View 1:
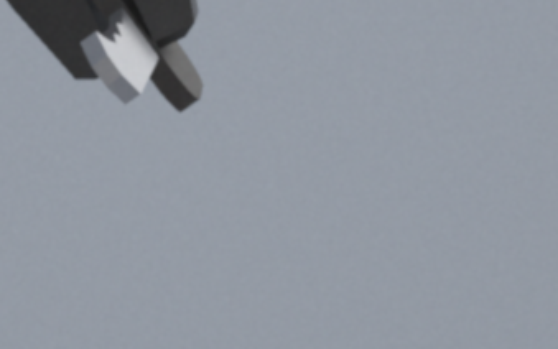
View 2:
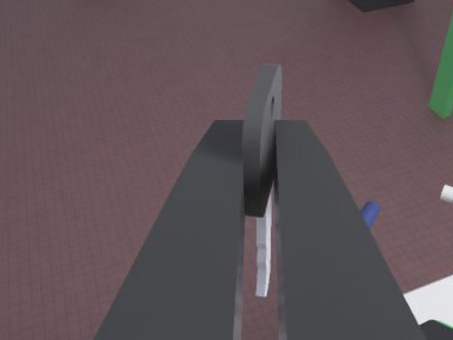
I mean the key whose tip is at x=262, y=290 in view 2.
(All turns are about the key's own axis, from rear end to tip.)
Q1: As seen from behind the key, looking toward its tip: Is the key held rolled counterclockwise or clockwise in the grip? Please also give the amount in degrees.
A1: 10° clockwise
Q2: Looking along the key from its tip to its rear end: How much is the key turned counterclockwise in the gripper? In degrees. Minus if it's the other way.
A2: +10
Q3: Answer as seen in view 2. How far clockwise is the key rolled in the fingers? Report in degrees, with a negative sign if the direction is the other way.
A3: +10
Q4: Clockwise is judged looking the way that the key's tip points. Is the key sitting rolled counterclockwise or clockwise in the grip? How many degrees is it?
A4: 10° clockwise
